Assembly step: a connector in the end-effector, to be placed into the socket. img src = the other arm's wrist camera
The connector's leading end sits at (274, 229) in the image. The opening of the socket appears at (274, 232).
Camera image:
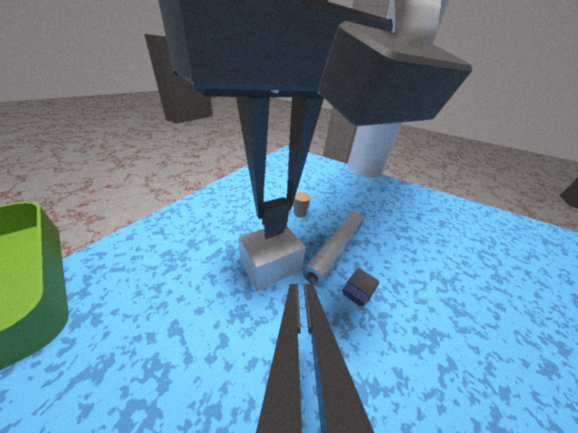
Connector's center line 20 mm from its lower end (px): (275, 214)
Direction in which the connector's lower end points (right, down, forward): [-0.10, 0.78, 0.62]
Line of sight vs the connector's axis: 48 degrees
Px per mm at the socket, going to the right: 0.9
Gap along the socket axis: 0.0044 m
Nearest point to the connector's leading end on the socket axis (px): (274, 229)
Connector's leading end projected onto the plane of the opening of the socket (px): (274, 232)
